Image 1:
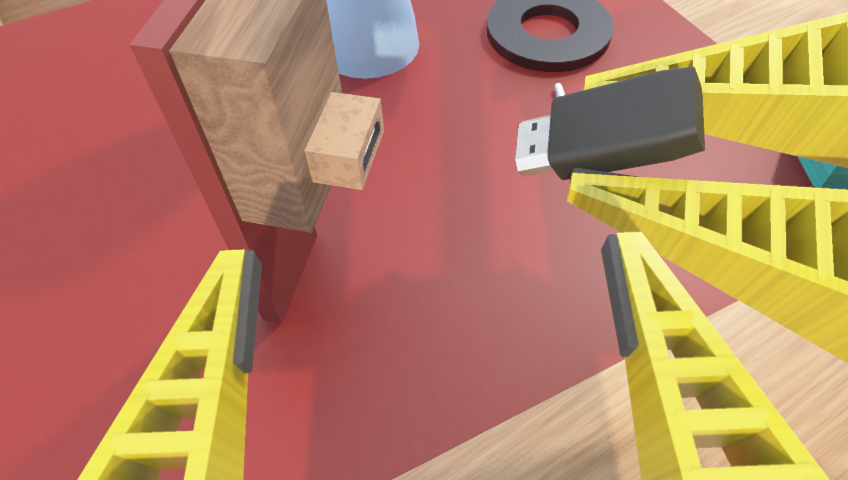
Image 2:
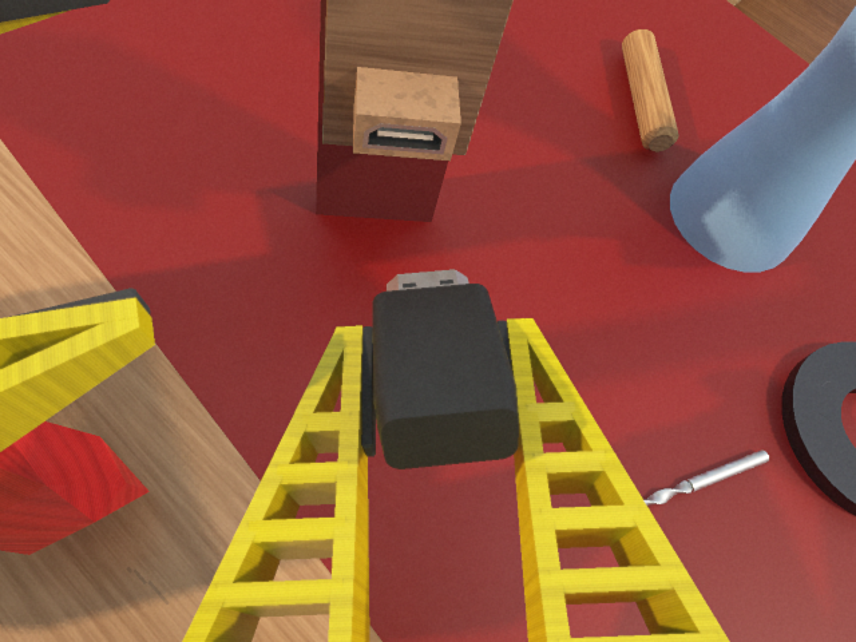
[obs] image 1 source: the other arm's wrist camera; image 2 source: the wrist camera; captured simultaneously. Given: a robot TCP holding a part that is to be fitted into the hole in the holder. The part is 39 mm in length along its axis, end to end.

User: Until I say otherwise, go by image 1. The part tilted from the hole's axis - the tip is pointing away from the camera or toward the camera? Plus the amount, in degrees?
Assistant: Away, 23°
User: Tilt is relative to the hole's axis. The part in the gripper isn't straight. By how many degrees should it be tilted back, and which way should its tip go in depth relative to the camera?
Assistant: 23°, tip toward the camera
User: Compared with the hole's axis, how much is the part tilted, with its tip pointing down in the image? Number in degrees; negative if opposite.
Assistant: 18
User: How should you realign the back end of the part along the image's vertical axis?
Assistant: Tilt it down
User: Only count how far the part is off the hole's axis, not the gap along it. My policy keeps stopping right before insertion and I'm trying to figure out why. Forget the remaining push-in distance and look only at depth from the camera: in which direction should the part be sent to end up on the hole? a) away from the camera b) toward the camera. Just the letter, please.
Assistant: a
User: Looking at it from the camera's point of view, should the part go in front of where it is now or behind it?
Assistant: behind
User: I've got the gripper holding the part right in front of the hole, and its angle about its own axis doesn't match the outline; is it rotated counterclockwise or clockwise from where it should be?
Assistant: It's rotated 11° counterclockwise from where it should be.
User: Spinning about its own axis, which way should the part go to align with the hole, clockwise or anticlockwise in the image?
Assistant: It should go clockwise.
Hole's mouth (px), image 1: (371, 143)
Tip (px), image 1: (520, 146)
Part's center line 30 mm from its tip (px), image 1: (652, 118)
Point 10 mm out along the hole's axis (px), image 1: (411, 149)
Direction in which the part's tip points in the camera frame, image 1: [-0.83, 0.12, 0.55]
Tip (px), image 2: (426, 282)
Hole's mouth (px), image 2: (405, 138)
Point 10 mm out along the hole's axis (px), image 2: (406, 177)
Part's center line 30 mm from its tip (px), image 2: (444, 393)
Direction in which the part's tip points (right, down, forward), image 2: [-0.08, -0.55, 0.83]
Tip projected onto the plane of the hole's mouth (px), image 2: (420, 126)
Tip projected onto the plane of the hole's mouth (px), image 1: (372, 125)
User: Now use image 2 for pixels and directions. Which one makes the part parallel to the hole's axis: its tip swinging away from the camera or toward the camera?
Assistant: Toward
